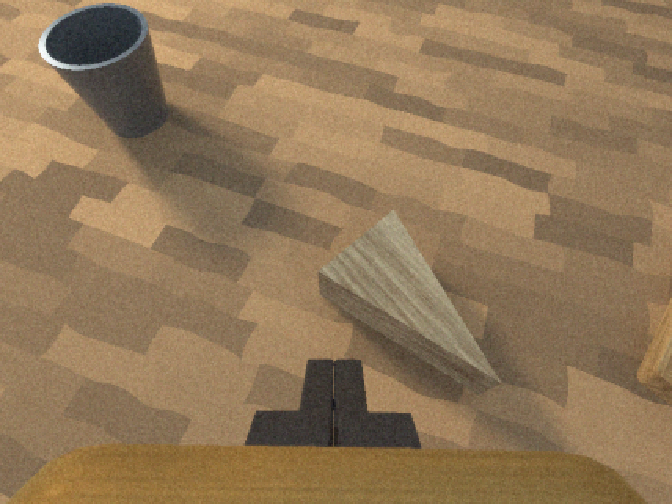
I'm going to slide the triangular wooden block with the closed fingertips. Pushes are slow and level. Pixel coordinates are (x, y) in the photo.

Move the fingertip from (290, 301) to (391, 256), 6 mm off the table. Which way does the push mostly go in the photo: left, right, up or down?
right

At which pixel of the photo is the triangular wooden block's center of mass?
(395, 293)

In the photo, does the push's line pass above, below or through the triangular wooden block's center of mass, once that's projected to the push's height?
Above it

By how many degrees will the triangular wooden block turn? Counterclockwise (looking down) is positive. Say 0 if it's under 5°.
-41
